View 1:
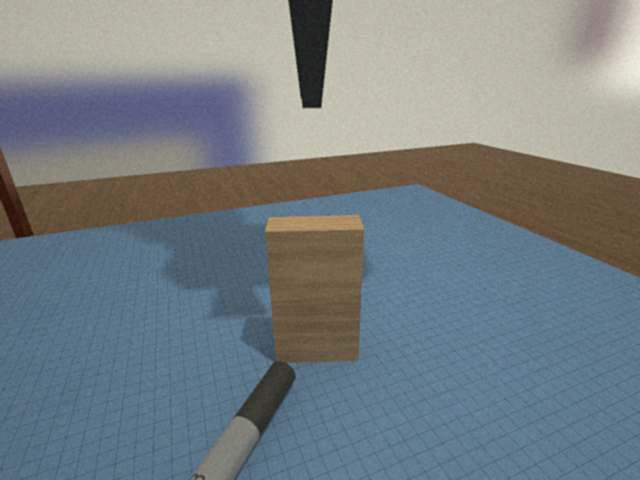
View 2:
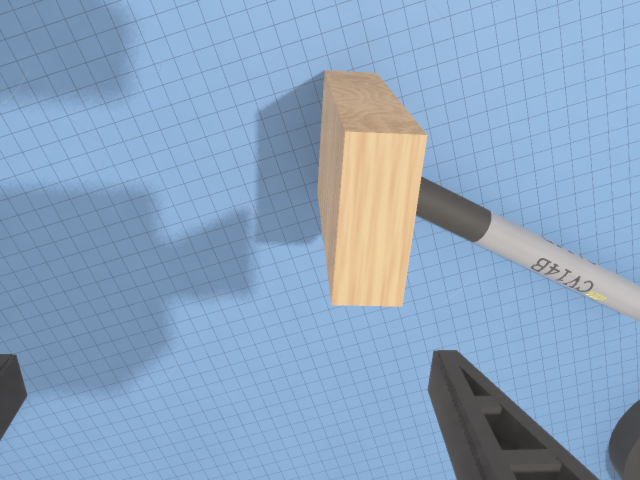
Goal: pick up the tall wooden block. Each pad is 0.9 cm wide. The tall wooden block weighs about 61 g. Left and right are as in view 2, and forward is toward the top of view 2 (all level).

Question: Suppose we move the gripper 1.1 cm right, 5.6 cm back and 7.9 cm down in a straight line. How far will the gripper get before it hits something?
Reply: All the way
